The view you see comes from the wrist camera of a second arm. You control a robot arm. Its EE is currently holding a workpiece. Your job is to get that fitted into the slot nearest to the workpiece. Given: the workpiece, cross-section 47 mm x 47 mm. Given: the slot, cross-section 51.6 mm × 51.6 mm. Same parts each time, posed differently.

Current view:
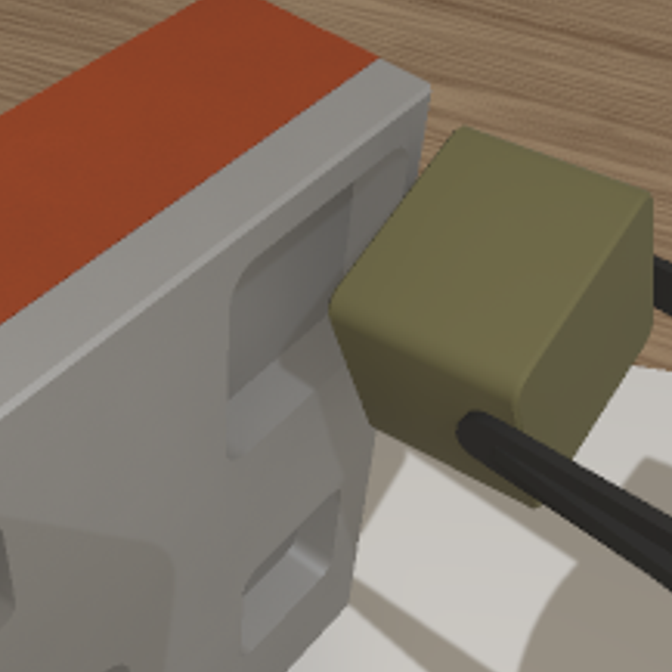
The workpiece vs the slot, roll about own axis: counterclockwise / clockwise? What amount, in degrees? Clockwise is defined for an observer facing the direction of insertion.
Counterclockwise, 18 deg

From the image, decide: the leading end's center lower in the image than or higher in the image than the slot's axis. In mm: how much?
Higher, 13.6 mm

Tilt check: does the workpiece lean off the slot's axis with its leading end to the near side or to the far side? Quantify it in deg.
Far side, 5 deg

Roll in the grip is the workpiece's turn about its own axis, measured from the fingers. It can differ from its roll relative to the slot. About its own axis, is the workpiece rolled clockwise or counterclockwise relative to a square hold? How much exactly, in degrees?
Counterclockwise, 19 deg

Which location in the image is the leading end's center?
(414, 281)

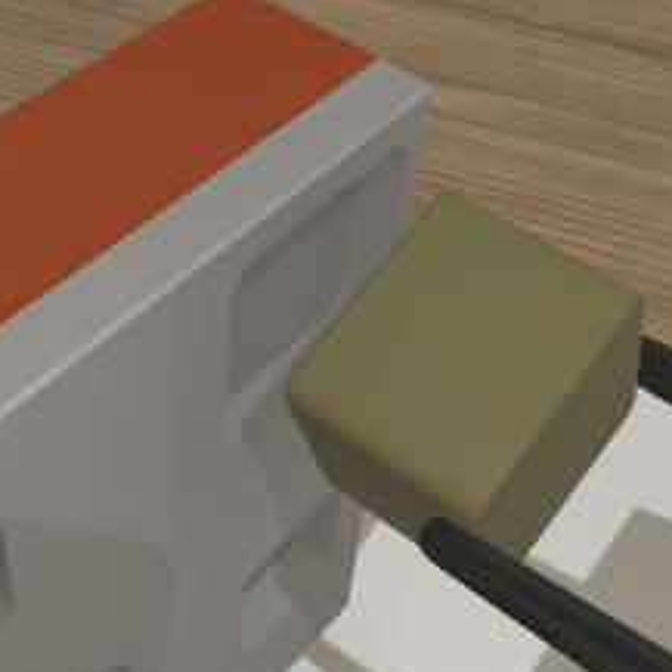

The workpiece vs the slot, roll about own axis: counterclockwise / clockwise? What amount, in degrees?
Counterclockwise, 23 deg

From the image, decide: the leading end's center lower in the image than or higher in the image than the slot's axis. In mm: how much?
Higher, 0.7 mm

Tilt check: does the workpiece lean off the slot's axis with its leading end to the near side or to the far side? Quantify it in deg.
Far side, 1 deg

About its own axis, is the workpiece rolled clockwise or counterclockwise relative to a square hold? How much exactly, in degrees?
Counterclockwise, 23 deg

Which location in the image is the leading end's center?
(385, 343)

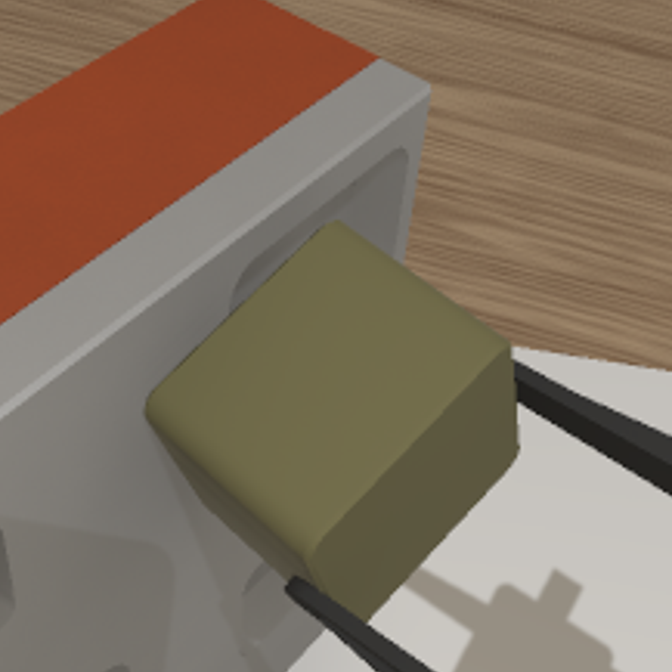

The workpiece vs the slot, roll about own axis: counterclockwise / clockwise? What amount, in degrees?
Counterclockwise, 20 deg

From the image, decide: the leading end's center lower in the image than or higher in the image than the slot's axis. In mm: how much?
Lower, 14.5 mm

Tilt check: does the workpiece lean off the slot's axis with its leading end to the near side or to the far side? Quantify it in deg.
Far side, 3 deg

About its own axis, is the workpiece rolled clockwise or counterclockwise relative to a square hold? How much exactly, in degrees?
0 deg

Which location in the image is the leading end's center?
(267, 369)

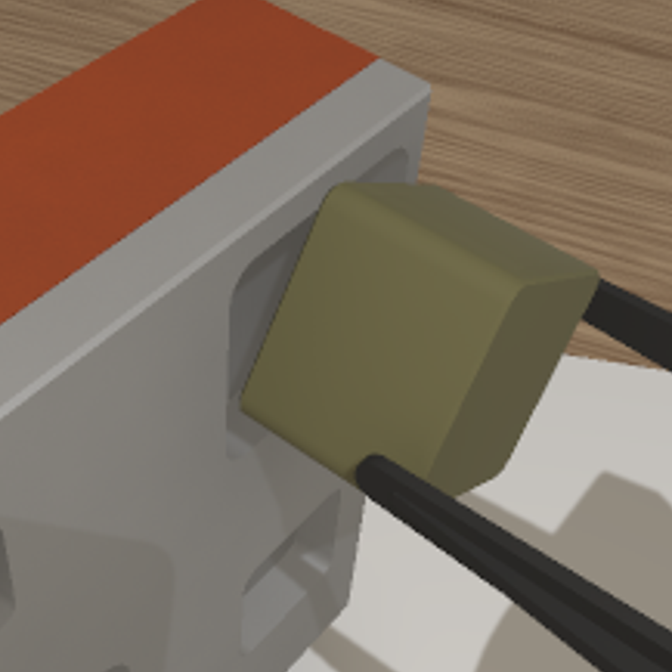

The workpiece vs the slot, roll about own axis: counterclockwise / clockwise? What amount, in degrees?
Clockwise, 32 deg

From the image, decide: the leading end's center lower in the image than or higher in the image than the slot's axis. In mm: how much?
Higher, 4.6 mm

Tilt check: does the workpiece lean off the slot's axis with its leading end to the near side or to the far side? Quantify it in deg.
0 deg

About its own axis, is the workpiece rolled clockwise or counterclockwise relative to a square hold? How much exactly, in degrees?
Clockwise, 32 deg

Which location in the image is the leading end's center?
(341, 292)

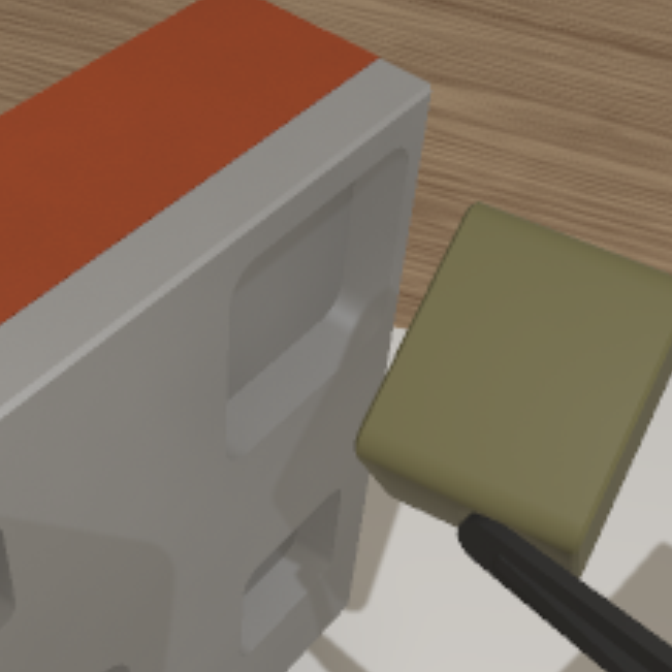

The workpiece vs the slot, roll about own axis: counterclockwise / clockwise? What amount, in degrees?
Counterclockwise, 31 deg

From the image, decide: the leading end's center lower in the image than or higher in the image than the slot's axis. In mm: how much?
Higher, 2.5 mm

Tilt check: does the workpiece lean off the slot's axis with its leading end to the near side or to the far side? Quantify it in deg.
Near side, 6 deg

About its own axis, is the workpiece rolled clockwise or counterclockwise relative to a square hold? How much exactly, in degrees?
Counterclockwise, 31 deg

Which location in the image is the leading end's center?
(428, 357)

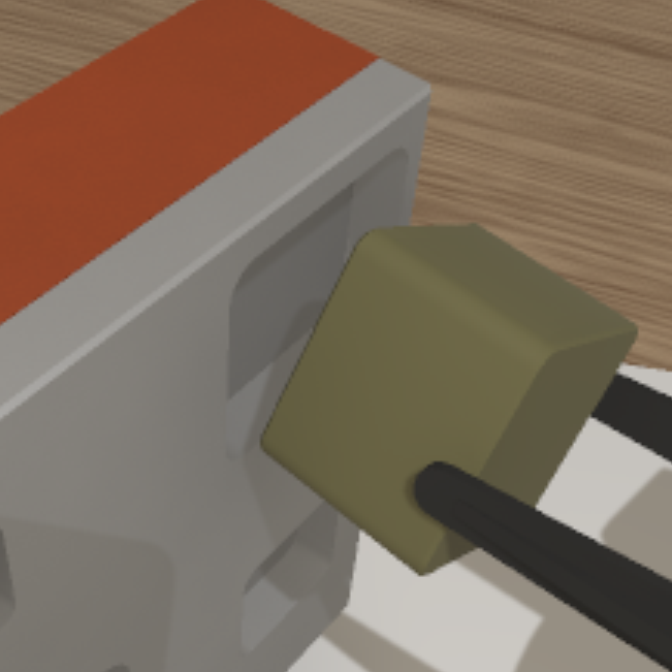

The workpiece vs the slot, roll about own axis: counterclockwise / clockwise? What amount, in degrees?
Clockwise, 30 deg

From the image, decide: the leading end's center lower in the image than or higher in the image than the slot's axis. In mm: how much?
Higher, 1.2 mm

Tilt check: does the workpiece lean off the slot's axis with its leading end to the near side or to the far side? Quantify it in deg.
Far side, 2 deg

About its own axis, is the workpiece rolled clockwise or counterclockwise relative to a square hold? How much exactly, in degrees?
Clockwise, 13 deg

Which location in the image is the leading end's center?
(371, 332)

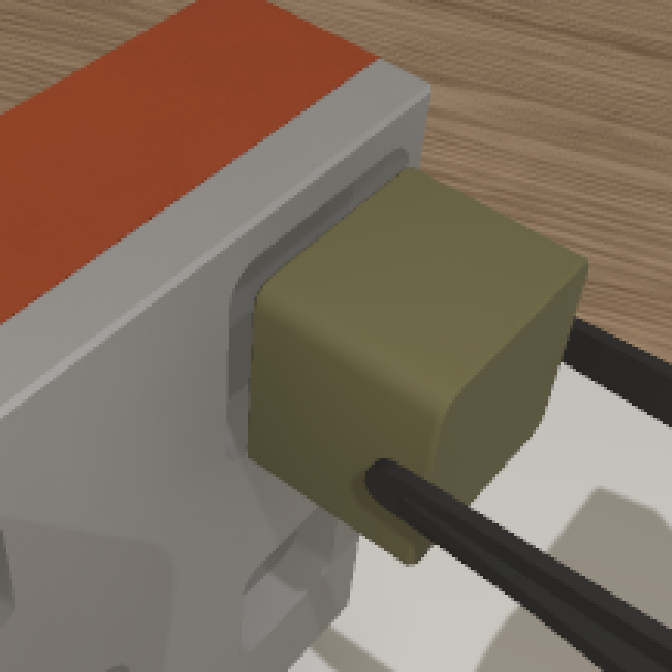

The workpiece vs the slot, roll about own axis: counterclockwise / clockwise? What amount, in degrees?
0 deg

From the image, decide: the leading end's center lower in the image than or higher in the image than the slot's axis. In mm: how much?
0.0 mm

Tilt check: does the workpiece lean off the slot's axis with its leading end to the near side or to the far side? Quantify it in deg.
0 deg

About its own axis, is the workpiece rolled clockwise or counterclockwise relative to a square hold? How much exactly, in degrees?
0 deg

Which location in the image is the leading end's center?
(328, 313)

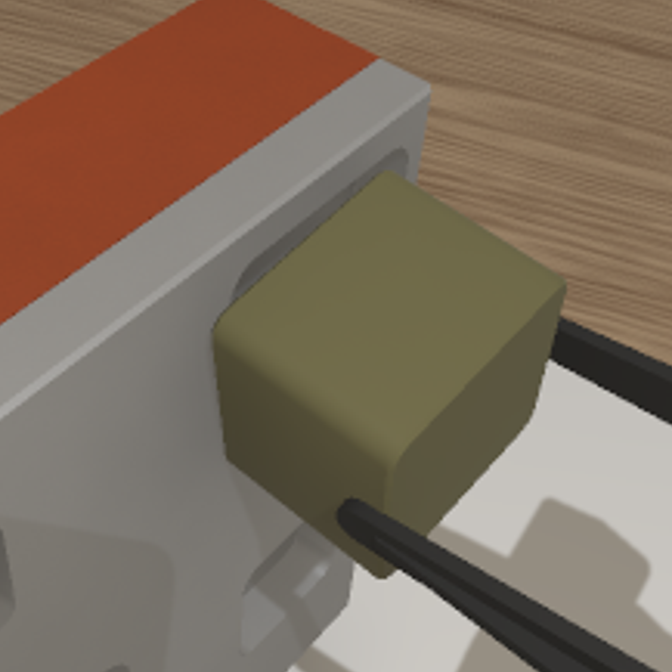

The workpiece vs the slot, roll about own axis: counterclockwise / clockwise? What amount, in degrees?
Counterclockwise, 9 deg

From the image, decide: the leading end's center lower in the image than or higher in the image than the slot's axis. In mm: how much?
Lower, 3.0 mm

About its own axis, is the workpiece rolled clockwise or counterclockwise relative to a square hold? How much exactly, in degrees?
0 deg

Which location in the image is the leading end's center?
(304, 318)
